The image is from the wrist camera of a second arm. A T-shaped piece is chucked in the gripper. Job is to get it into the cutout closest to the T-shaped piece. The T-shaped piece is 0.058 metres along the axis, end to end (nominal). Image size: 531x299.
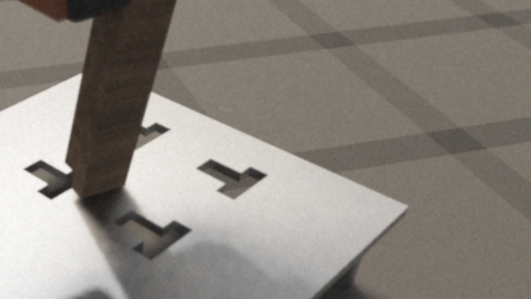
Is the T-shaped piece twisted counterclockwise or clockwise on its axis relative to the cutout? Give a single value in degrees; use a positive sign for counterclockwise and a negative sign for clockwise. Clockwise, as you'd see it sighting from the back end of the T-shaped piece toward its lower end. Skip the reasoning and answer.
-11
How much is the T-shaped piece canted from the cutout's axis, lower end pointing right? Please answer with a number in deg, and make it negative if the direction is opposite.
-10
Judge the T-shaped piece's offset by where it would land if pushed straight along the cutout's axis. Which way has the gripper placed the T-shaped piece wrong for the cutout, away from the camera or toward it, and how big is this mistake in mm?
Toward the camera, 2 mm.
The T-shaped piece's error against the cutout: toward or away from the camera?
Toward
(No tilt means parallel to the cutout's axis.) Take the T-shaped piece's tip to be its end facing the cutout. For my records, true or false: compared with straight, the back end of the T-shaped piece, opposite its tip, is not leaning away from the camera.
True
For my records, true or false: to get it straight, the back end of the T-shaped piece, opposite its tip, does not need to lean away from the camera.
False
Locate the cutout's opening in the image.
[51, 175]
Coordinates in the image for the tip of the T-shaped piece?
[87, 175]
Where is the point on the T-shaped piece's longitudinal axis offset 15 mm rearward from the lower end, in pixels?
[104, 102]
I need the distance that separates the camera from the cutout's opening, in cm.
13.4 cm
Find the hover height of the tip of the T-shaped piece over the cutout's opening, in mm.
1 mm
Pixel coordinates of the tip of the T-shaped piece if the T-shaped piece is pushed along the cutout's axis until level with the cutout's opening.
[87, 181]
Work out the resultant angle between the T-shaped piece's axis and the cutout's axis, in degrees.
10°
